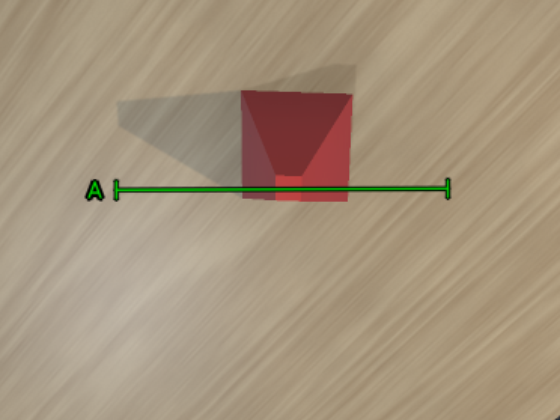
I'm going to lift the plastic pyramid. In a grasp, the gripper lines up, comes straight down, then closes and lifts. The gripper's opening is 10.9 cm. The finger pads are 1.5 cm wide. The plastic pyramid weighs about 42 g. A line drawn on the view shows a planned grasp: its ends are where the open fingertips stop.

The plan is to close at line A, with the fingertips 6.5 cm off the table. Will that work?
No.
